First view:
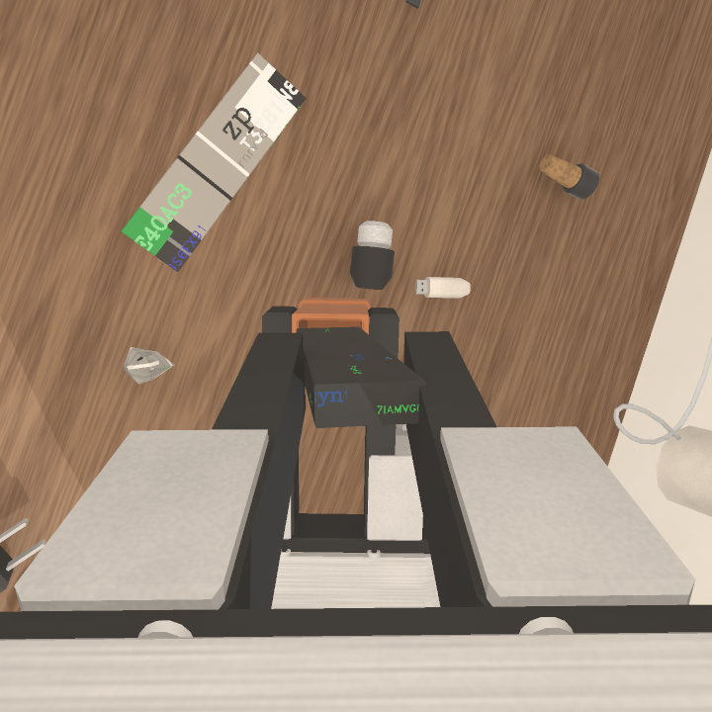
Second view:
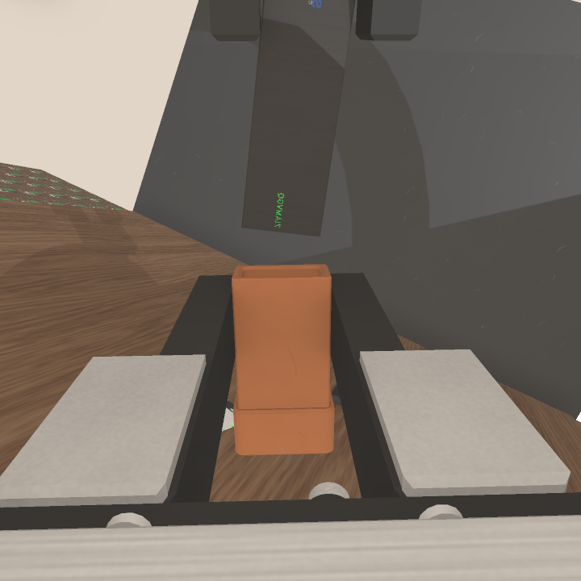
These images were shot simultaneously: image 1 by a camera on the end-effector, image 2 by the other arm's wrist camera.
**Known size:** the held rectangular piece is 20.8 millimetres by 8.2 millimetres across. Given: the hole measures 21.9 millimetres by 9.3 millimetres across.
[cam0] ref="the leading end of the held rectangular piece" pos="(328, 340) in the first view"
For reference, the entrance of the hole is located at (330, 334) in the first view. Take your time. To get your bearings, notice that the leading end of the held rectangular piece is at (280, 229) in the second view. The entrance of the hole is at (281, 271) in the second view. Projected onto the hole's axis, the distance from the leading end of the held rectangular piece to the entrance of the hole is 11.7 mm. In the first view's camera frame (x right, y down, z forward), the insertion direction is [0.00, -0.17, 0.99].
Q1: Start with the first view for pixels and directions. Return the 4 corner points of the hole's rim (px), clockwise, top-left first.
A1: (298, 320), (362, 321), (361, 348), (298, 347)
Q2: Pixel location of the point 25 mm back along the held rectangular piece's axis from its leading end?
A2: (337, 352)
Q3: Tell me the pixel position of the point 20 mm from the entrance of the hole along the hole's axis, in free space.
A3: (327, 342)
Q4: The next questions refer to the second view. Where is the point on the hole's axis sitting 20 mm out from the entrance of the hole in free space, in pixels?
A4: (280, 198)
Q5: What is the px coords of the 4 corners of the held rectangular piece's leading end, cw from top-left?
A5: (242, 222), (317, 231), (320, 237), (241, 227)
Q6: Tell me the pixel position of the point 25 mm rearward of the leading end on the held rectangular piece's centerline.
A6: (292, 132)
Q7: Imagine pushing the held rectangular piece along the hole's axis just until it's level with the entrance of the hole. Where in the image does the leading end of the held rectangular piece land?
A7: (281, 271)
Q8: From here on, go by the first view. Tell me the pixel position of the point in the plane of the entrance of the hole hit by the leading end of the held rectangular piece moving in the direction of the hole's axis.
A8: (330, 335)
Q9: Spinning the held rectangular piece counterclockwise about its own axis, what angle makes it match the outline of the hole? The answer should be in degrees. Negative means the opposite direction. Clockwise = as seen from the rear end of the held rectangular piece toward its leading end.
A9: -1
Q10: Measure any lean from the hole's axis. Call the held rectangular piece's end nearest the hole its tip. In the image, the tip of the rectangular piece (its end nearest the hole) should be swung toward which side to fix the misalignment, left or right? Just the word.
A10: right
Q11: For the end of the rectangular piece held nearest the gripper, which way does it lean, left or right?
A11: right
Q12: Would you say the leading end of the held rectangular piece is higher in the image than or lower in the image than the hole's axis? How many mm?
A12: 0.4 mm lower
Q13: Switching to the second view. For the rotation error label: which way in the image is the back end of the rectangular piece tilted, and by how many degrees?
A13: Right, 8°
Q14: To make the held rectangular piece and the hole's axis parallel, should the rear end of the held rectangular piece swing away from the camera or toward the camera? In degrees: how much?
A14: 0°
